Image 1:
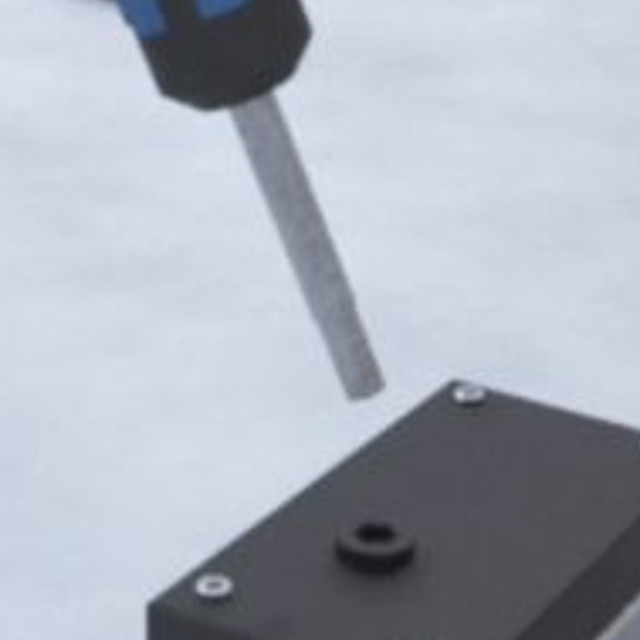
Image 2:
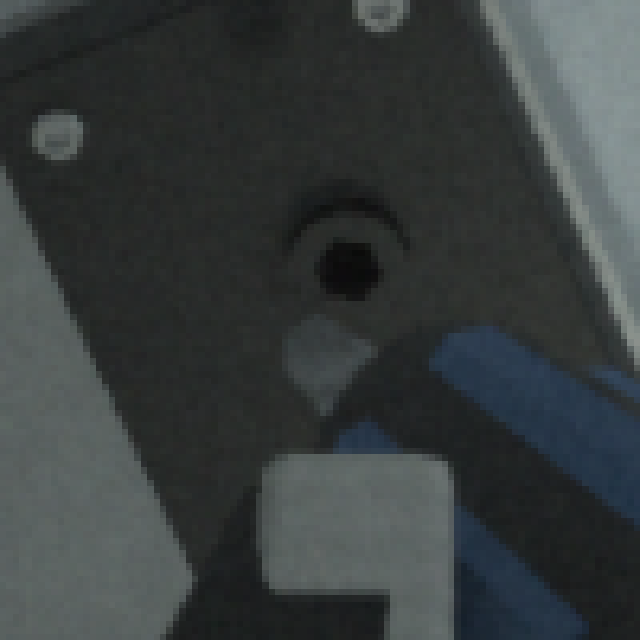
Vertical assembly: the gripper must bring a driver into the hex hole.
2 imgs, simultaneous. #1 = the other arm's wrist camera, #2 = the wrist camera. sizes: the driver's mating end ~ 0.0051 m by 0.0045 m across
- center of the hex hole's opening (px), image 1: [375, 533]
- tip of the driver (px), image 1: [366, 391]
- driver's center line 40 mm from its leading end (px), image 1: [230, 49]
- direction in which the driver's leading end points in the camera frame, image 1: [0.35, 0.84, 0.41]
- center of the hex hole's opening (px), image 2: [348, 270]
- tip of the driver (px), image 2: [315, 351]
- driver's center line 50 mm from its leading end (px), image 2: [521, 537]
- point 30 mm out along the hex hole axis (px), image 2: [330, 484]
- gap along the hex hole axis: 19.3 mm
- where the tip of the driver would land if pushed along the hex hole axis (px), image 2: [329, 227]
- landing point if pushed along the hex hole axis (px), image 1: [358, 547]

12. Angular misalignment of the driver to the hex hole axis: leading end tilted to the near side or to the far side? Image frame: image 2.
far side

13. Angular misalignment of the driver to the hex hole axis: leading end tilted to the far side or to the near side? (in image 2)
far side

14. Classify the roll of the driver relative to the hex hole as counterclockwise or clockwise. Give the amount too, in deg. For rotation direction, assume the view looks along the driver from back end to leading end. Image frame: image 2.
clockwise, 23°

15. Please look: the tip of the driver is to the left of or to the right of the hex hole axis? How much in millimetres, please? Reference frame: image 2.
left, 1.8 mm

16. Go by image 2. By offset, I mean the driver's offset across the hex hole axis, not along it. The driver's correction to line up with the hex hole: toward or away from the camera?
Away

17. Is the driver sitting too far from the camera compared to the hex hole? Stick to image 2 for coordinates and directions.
No

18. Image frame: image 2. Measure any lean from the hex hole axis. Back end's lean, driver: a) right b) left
a

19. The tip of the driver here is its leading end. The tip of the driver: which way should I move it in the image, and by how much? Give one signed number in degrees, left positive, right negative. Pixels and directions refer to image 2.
-13°

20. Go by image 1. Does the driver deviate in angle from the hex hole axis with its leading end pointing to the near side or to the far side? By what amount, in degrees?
near side, 1°

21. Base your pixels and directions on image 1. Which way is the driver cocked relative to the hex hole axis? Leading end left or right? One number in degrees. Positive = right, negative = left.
+23

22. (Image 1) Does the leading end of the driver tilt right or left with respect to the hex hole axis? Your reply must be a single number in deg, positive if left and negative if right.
-23
